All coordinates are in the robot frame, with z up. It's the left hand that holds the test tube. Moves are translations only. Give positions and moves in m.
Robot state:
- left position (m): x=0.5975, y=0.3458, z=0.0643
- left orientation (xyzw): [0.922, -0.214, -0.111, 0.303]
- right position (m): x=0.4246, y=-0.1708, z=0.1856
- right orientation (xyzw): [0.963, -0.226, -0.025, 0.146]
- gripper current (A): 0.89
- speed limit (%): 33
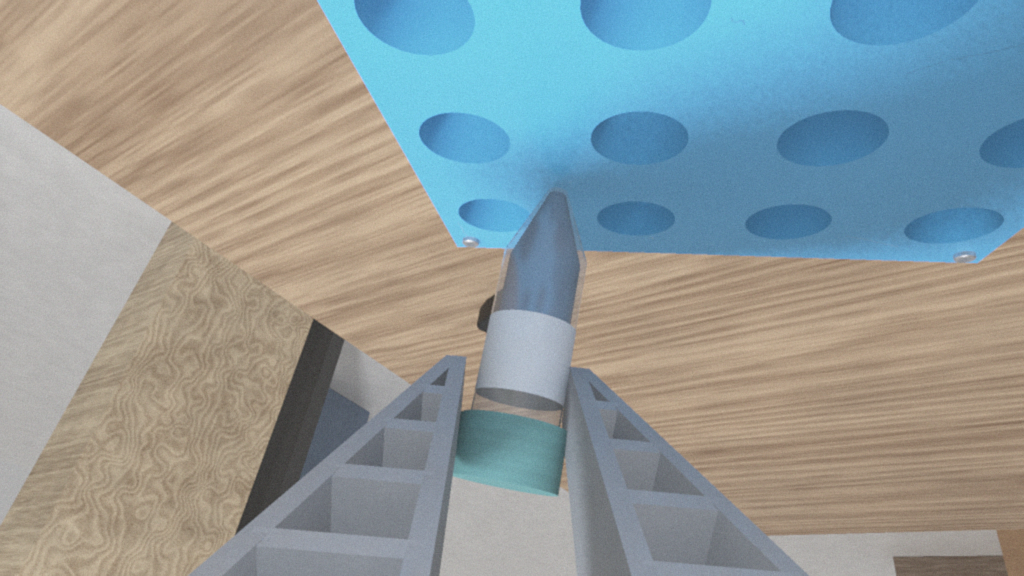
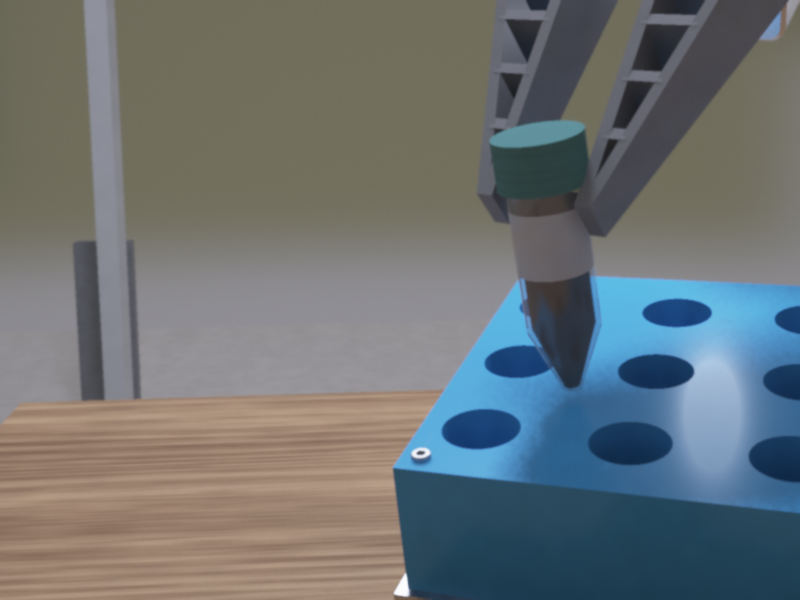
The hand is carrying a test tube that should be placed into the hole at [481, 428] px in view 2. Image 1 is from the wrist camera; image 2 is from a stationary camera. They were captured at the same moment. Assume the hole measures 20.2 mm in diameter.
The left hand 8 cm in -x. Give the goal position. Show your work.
Now at x=0.5975, y=0.3458, z=0.0643
Move by x=-0.0800, y=0.0000, z=0.0000
x: 0.5975 - 0.0800 = 0.5175
y: 0.3458 + 0.0000 = 0.3458
z: 0.0643 + 0.0000 = 0.0643
=> x=0.5175, y=0.3458, z=0.0643

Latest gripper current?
0.89 A
